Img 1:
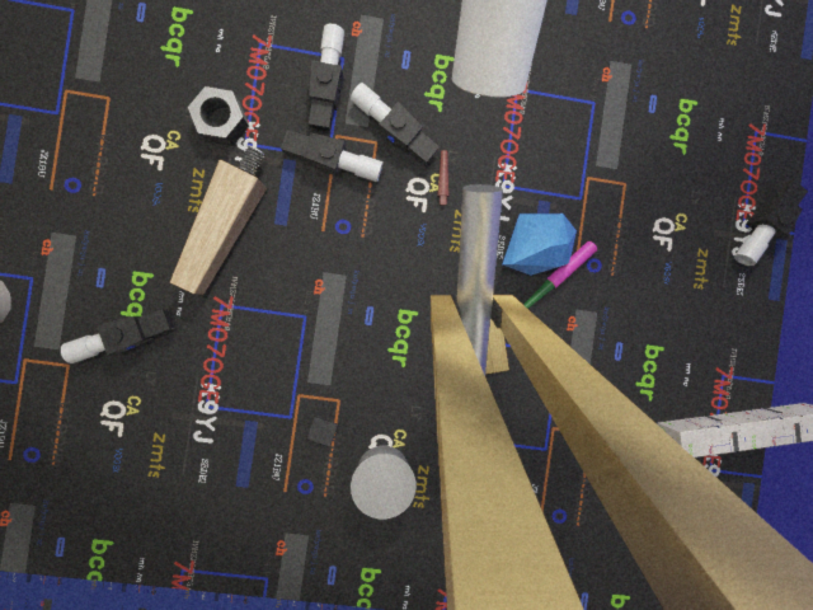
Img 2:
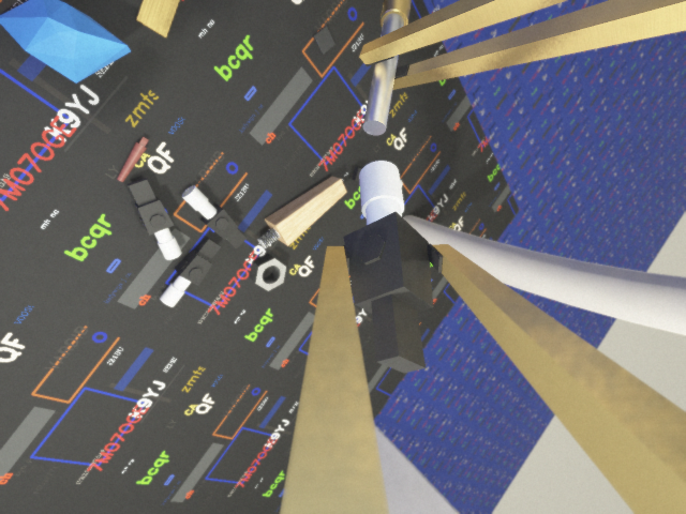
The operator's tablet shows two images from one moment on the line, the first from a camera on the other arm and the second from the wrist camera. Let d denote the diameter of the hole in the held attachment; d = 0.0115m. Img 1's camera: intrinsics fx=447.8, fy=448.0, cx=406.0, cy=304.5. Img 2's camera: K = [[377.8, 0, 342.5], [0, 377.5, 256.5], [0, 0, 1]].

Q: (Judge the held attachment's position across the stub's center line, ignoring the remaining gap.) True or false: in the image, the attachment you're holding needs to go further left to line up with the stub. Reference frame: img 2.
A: True
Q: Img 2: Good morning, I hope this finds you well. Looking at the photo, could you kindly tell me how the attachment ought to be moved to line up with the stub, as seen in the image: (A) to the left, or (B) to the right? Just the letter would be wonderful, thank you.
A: A
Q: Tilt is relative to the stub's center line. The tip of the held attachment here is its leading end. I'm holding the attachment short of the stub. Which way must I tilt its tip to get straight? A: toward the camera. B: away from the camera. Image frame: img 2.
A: A
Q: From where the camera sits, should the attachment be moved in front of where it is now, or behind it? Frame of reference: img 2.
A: behind
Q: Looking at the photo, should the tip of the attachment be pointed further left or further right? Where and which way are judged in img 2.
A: It should be pointed further right.
